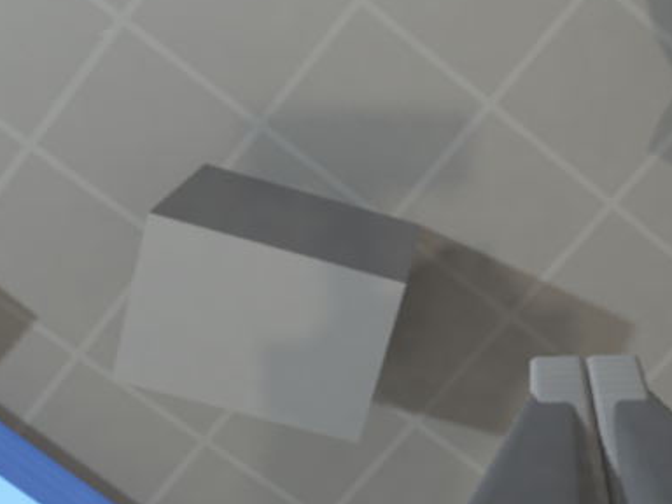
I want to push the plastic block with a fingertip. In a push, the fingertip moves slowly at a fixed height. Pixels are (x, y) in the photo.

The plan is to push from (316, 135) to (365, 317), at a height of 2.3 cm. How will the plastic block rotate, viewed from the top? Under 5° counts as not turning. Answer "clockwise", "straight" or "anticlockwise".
clockwise
